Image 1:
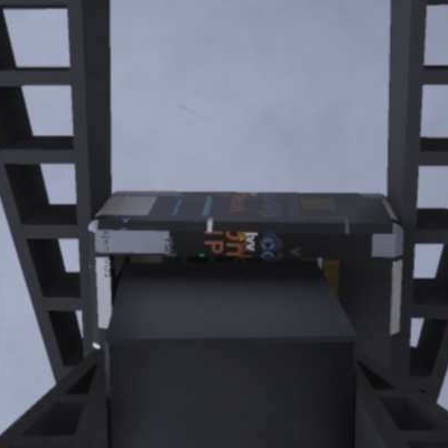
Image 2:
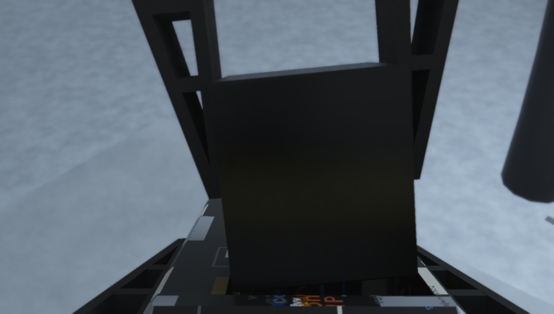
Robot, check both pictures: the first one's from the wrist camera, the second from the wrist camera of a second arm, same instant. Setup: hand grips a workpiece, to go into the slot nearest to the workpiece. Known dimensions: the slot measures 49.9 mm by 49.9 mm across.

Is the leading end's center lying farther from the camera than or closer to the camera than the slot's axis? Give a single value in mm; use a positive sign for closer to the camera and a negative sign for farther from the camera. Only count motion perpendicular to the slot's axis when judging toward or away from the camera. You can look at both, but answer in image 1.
2.9

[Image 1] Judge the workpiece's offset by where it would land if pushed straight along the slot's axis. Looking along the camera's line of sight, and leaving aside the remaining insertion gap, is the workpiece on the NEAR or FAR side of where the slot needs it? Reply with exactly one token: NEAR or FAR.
NEAR

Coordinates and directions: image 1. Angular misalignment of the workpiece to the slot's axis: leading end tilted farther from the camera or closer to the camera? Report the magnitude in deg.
farther, 4°

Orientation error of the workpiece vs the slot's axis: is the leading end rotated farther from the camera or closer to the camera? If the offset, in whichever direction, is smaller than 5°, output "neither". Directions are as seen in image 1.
neither

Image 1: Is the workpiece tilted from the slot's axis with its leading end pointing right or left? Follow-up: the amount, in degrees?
left, 5°

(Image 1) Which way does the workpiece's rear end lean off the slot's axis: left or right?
right

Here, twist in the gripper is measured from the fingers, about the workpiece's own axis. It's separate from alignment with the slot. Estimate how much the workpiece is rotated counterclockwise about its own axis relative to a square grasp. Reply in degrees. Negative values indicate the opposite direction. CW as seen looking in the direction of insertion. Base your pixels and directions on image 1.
0
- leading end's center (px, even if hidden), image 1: [220, 351]
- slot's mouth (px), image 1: [216, 355]
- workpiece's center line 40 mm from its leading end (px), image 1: [229, 431]
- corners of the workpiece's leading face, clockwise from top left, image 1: [127, 265], [312, 262], [310, 434], [132, 437]
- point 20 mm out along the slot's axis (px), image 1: [210, 395]
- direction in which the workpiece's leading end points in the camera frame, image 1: [-0.01, -0.18, 0.98]
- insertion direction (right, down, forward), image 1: [0.09, -0.23, 0.97]
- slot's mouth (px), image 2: [321, 259]
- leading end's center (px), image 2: [317, 250]
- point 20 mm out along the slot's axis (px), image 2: [322, 190]
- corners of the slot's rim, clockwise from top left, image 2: [239, 233], [388, 233], [435, 295], [225, 294]
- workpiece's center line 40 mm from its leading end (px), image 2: [305, 107]
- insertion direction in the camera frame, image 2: [-0.01, 0.99, 0.14]
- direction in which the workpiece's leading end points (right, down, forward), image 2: [0.09, 0.98, 0.19]
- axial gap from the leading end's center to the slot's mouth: 3.4 mm
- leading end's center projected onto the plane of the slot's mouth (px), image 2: [317, 262]
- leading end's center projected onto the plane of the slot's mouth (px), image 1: [221, 345]
